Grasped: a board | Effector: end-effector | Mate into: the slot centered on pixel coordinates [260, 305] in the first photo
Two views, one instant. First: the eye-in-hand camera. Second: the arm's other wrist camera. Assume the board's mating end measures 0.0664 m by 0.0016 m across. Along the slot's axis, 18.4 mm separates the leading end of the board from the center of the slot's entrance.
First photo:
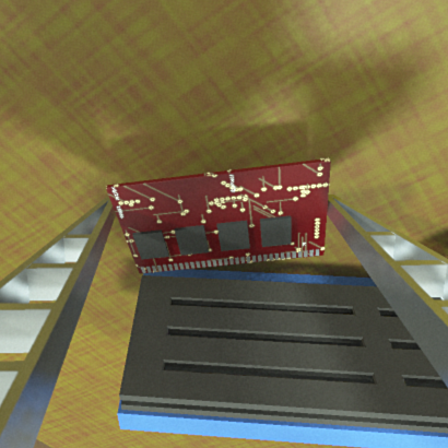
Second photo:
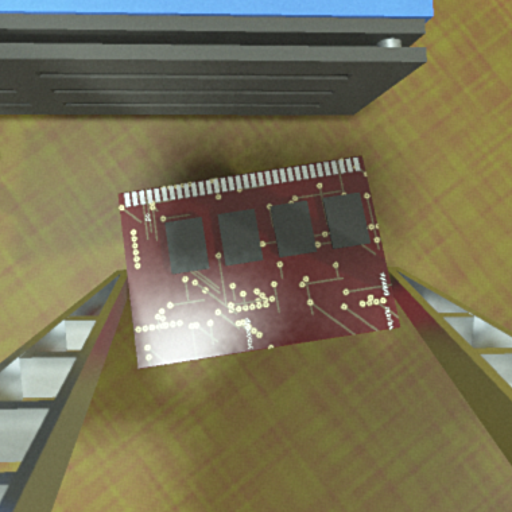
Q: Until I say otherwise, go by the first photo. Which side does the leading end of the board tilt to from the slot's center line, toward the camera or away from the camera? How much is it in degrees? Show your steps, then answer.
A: Leading end at (229, 263)
30 mm back along its center line: (220, 207)
If it were straight, that would be at (233, 199)
The difference has a component of 8.8 px toward the camera
At about 2.09 px/mm, that's 8.8 / 2.09 = 4.2 mm
Its back end leans asin(4.2 / 30) = 8° that way, so its leading end points away from the camera
=> away, 8 degrees
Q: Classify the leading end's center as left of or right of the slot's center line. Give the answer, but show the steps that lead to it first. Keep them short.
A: Leading end at (229, 263), slot at (260, 305)
Gap along the axis ≈ 18.4 mm
Pushed straight in, it lands at (227, 296)
Its miss has a component of 34.1 px left
Scale that way ≈ 2.69 px/mm
Offset = 34.1 / 2.69 = 12.7 mm
=> left
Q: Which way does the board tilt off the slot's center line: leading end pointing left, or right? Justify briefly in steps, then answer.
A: Leading end at (229, 263)
30 mm back along its center line: (220, 207)
If it were straight, that would be at (233, 199)
The difference has a component of 11.2 px left
At about 3.14 px/mm, that's 11.2 / 3.14 = 3.6 mm
Its back end leans asin(3.6 / 30) = 7° that way, so its leading end points right
=> right
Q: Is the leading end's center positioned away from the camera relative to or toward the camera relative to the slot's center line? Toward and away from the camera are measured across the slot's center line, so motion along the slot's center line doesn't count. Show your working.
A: The first photo: leading end at (229, 263), slot at (260, 305)
The second photo: leading end at (240, 174), slot at (194, 104)
Let g be the gap along the axis, d the offset away from the first photo's camera, and s the offset to the right in the first photo
s ≈ -12.7 mm
In the first photo it looks 11.9 mm out along the axis: 0.6 g + 0.8 d + 0.05 s = 11.9
In the second photo it looks 18.7 mm out along the axis: 0.97 g + 0.25 d - 0.04 s = 18.7
Solving: g = 18.2 mm, d = 2.0 mm
=> away
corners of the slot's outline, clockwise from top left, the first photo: (172, 298), (351, 307), (352, 313), (172, 303)
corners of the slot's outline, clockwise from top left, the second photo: (66, 102), (319, 103), (316, 106), (68, 105)
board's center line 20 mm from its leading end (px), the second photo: (252, 248)
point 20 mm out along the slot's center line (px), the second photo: (194, 179)
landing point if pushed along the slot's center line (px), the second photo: (239, 108)
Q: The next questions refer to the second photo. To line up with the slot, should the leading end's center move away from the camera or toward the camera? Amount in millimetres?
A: toward, 4.3 mm
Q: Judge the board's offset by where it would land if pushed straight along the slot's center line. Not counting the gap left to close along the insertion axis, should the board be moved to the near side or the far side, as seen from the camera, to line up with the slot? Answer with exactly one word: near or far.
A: near
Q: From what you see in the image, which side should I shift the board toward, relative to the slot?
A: The left
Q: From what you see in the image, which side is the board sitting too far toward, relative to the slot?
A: The right
